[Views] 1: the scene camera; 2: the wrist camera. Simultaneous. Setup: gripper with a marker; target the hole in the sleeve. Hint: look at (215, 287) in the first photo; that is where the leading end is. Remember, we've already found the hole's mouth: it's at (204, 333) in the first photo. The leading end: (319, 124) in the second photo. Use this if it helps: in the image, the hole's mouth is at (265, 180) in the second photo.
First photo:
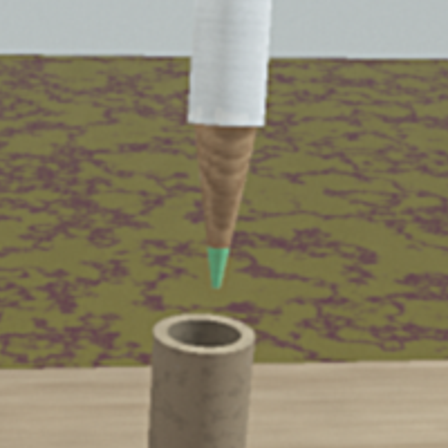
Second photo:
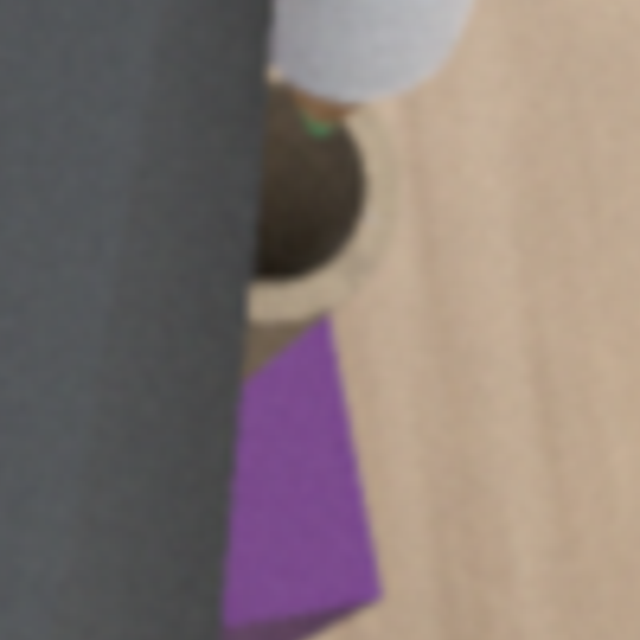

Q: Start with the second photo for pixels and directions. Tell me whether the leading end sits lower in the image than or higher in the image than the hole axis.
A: higher

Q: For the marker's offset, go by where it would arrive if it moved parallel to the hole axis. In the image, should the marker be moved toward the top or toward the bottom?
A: Bottom

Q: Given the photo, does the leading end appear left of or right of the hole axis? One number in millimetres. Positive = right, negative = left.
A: +1

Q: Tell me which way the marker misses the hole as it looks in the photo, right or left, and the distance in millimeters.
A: Right, 1 millimeter

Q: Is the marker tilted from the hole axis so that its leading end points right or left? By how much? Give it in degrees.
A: right, 10.4°

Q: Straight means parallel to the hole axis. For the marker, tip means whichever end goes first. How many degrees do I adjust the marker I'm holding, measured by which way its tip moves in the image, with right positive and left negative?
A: -10.4°

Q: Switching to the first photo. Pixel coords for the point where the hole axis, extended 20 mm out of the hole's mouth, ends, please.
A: (211, 225)

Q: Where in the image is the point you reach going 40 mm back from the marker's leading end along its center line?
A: (229, 53)

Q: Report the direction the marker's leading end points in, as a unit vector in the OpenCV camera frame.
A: [-0.05, 0.98, 0.18]

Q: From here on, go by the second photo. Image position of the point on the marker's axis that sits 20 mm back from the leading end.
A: (343, 33)

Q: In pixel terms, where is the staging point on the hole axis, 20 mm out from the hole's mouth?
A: (346, 100)

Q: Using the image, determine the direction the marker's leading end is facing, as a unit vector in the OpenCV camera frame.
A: [-0.10, 0.40, 0.91]

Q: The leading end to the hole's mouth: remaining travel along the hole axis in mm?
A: 9 mm

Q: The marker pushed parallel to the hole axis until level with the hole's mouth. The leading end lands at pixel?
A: (283, 160)

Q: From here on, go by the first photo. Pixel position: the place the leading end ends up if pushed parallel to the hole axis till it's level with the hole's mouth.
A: (212, 335)
